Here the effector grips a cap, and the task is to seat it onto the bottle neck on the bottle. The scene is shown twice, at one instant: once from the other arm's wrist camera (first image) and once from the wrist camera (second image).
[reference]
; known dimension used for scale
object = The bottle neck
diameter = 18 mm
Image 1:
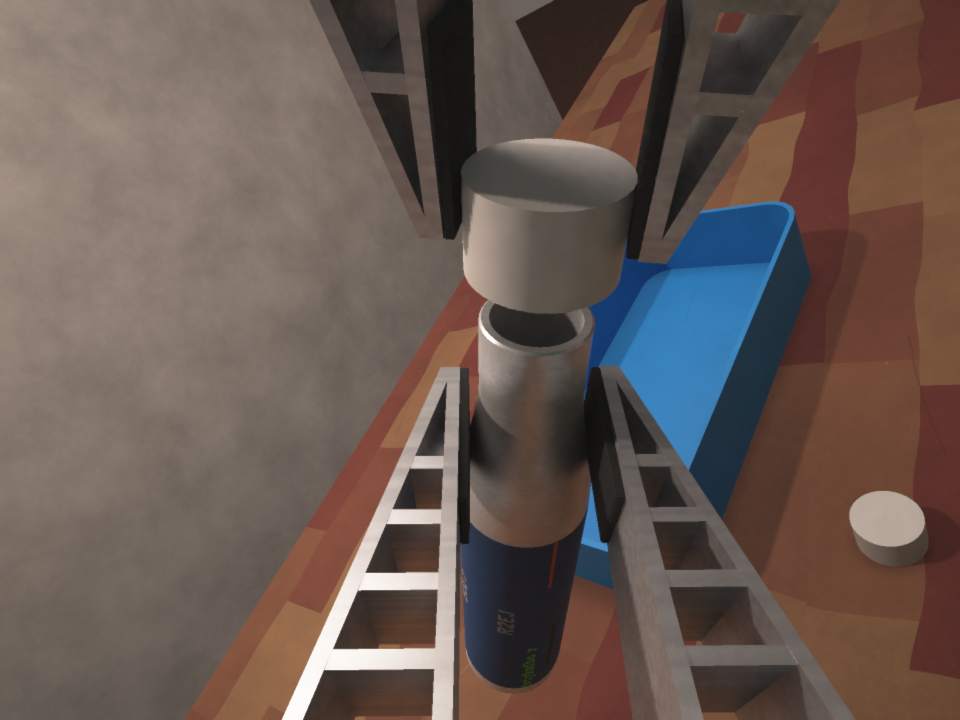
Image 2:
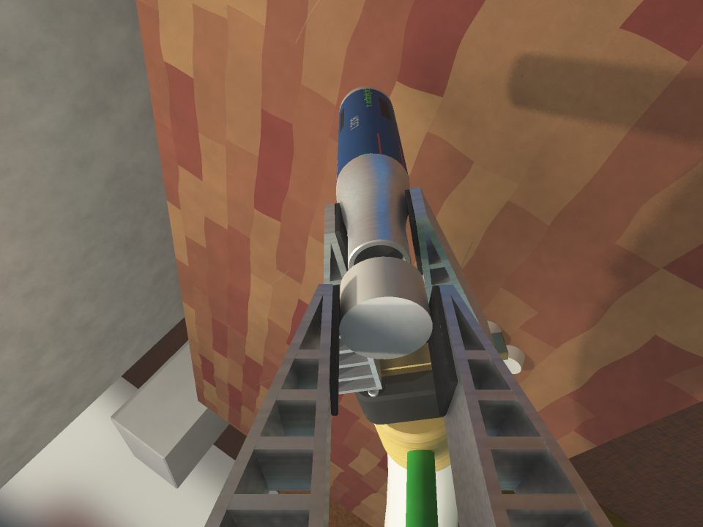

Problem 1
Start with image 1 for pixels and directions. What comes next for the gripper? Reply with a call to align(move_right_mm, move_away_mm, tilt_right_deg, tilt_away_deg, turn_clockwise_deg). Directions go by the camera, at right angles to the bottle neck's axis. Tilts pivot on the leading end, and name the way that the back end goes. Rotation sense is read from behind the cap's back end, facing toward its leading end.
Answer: align(-0.1, 0.4, 0, 0, 0)

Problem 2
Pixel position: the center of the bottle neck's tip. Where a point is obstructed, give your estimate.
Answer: (536, 316)

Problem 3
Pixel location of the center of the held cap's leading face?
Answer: (541, 268)

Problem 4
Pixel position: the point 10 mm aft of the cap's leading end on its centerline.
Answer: (546, 204)

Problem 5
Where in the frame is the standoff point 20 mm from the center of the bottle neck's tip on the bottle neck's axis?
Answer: (545, 195)

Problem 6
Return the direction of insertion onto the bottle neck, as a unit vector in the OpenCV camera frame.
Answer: [0.00, 0.76, 0.65]

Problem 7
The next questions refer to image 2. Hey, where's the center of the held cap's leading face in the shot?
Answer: (382, 288)

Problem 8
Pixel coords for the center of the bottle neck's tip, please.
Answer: (379, 265)

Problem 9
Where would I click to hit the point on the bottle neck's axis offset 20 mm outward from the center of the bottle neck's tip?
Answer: (384, 318)

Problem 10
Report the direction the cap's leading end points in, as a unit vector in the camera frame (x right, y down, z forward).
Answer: [0.00, -0.64, 0.77]

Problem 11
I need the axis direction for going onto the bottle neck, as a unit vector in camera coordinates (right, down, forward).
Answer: [-0.01, -0.64, 0.77]

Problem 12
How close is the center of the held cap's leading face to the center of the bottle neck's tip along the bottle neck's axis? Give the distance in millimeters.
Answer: 9.0 mm

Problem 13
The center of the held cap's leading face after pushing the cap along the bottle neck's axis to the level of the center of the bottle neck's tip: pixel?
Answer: (380, 266)

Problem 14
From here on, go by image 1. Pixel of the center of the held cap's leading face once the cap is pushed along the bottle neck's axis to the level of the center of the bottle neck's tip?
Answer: (537, 318)
